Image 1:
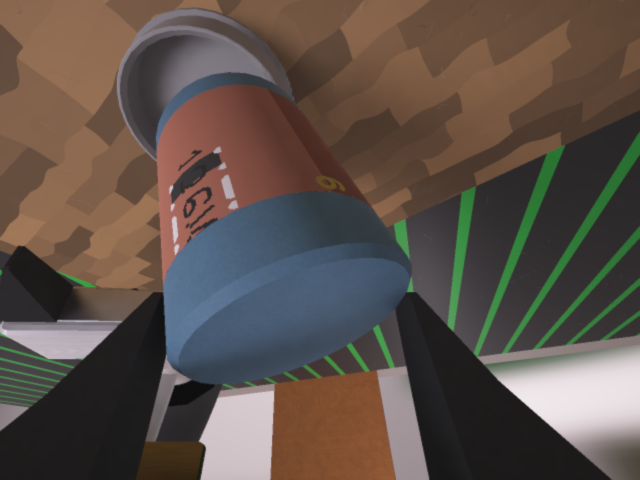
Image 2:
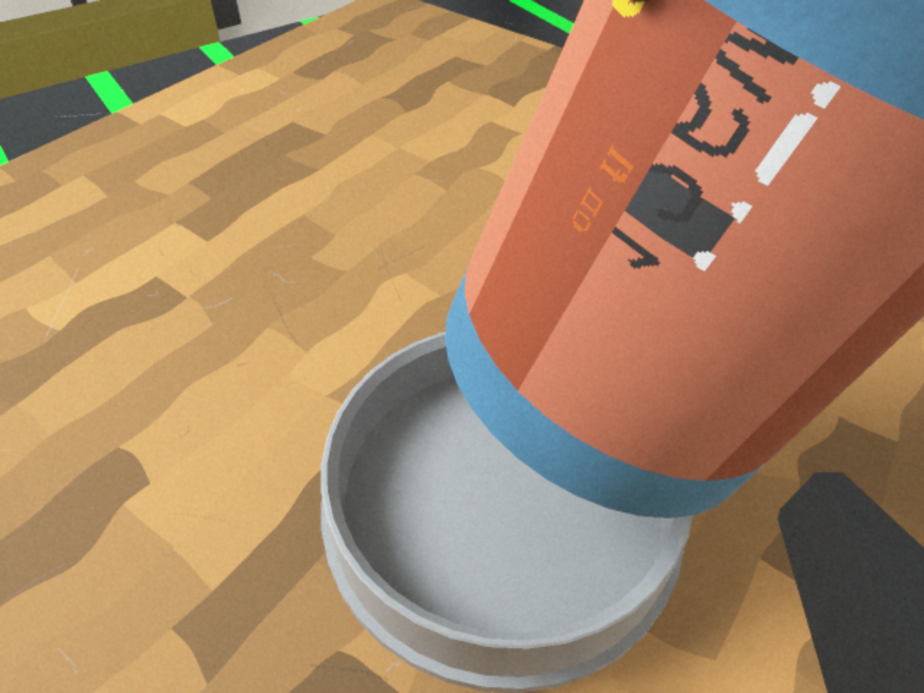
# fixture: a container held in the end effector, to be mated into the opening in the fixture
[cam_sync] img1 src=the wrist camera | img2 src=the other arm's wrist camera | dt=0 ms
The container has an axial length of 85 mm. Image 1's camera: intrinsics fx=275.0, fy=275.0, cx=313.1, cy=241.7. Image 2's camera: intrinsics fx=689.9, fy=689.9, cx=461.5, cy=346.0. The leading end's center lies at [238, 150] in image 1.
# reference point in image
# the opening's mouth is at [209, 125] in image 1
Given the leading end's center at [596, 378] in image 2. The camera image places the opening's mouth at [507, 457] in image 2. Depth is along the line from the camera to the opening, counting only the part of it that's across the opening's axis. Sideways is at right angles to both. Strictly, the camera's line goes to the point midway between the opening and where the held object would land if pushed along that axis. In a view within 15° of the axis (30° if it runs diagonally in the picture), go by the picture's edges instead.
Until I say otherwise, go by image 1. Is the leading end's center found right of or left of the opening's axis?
right

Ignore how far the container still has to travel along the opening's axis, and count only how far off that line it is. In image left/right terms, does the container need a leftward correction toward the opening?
Yes

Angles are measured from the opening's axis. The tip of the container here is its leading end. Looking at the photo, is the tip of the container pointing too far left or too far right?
It's pointing too far left.

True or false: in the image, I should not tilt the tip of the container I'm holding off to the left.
True
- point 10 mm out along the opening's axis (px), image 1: [205, 136]
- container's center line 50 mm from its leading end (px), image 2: [756, 149]
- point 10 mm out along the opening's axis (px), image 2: [510, 429]
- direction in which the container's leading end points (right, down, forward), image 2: [-0.33, 0.68, 0.65]
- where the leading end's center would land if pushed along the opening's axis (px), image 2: [580, 440]
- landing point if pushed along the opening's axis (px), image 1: [244, 126]

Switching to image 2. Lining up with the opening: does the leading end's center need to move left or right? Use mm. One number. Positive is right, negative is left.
-14.4
